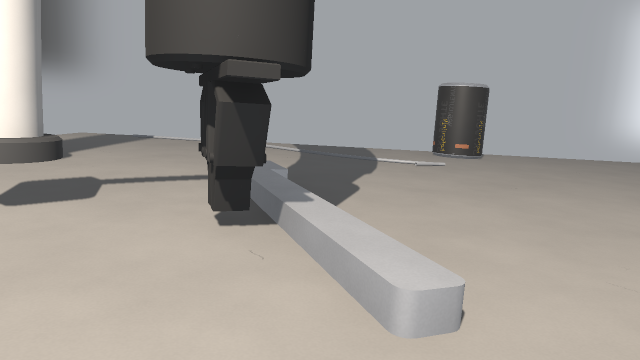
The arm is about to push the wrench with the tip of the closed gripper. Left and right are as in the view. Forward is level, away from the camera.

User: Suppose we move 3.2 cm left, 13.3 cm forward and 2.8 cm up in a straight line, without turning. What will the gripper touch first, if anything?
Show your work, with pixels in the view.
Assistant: Path of the gripper's tip: (228, 206) to (224, 131)
Height above the table: 0.9 cm to 3.7 cm
Nothing is in the way.
Answer: Nothing
